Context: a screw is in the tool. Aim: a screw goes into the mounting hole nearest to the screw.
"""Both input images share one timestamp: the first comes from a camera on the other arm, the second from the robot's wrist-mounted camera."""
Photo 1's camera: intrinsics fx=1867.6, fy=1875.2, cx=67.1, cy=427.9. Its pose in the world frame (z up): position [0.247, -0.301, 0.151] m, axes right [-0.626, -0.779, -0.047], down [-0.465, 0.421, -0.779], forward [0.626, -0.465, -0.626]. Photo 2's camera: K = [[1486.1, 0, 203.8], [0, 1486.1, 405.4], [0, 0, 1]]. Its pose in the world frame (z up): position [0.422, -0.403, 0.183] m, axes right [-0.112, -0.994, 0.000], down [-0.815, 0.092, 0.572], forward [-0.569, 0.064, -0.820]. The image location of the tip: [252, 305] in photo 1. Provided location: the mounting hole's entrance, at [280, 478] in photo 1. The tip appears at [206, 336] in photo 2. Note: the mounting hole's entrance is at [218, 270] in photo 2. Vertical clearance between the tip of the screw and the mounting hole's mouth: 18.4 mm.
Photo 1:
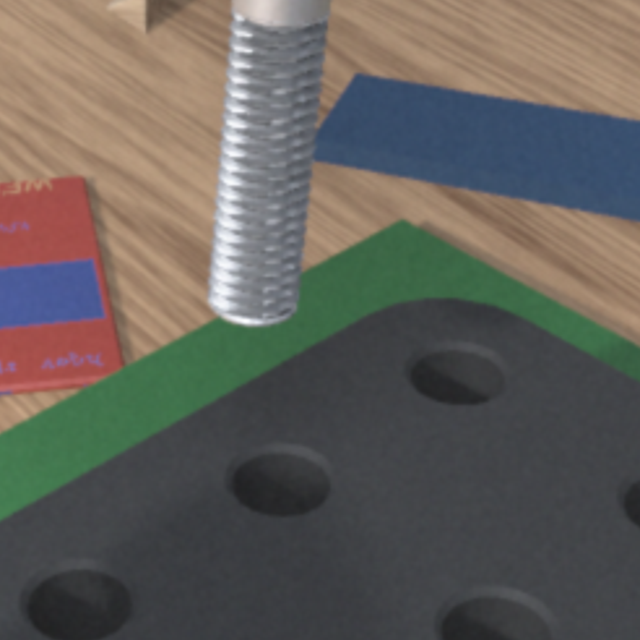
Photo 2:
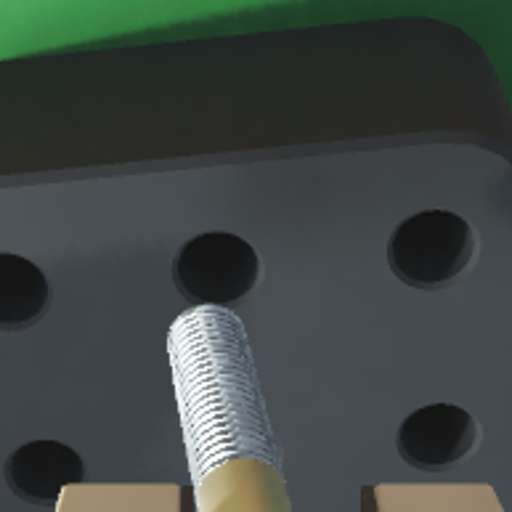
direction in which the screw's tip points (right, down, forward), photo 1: [-0.03, 0.83, 0.56]
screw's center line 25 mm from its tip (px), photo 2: [238, 481]
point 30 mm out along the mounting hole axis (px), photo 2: [220, 427]
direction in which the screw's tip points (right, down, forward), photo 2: [-0.11, -0.54, 0.83]
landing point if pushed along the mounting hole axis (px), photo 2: [205, 247]
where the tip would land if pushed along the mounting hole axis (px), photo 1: [249, 467]
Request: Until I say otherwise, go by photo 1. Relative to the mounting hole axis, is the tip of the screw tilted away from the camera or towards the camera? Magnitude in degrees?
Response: towards, 5 degrees
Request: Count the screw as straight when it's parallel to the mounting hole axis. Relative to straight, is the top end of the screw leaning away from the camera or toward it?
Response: It leans 5 degrees away from the camera.
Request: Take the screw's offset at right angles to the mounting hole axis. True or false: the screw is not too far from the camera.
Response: False
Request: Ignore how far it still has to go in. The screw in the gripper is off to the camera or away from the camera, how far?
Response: Away from the camera, 1.5 mm.
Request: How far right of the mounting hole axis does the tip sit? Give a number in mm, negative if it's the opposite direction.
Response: -2.9
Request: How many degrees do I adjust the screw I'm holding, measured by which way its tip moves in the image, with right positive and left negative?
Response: 4°
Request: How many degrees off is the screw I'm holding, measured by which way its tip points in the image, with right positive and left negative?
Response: -4°
